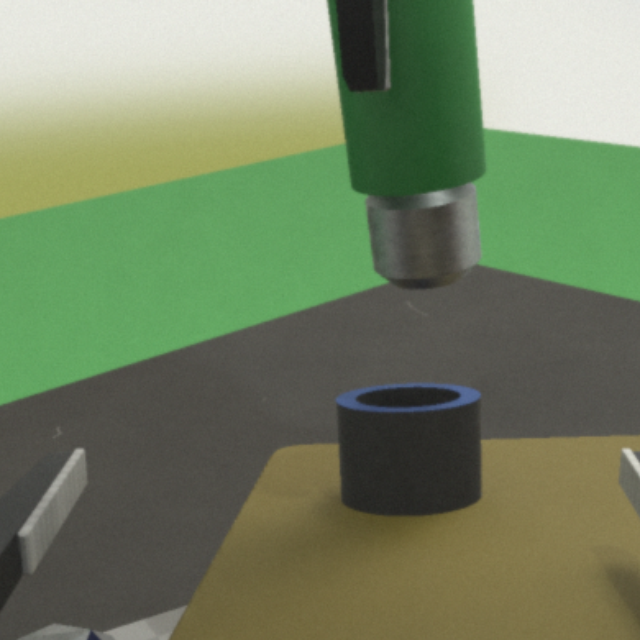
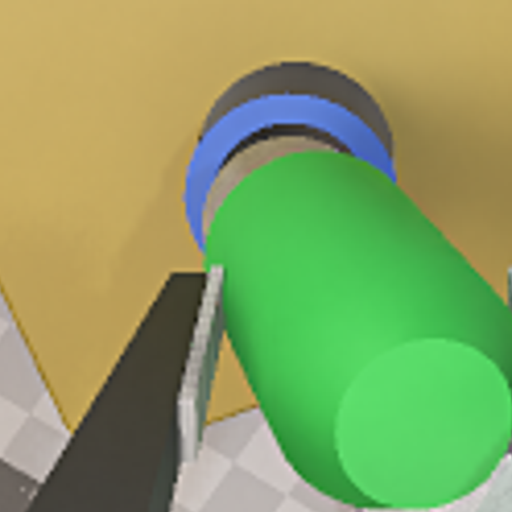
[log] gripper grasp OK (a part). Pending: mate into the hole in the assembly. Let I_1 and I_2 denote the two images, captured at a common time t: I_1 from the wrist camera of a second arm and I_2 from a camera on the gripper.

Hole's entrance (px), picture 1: [408, 397]
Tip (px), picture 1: [428, 276]
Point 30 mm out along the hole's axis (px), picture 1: [401, 185]
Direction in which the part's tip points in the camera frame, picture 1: [0.13, 0.88, 0.46]
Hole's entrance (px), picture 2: [291, 198]
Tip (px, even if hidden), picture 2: [282, 212]
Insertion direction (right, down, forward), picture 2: [0.00, -0.35, 0.94]
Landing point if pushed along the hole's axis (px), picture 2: [290, 161]
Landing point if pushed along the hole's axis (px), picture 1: [432, 398]
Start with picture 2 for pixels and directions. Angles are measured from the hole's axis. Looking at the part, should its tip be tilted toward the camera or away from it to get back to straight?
toward
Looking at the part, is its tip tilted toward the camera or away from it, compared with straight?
away
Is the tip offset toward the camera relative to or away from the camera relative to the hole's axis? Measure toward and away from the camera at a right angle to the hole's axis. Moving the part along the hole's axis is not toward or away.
Toward
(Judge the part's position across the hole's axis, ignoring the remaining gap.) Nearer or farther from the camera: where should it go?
farther
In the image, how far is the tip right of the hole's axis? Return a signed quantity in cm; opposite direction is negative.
-0.1
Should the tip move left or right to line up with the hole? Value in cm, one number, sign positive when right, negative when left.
0.1
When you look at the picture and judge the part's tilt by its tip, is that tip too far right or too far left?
The tip is too far left.
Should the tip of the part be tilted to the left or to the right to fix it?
The tip should be tilted to the right.
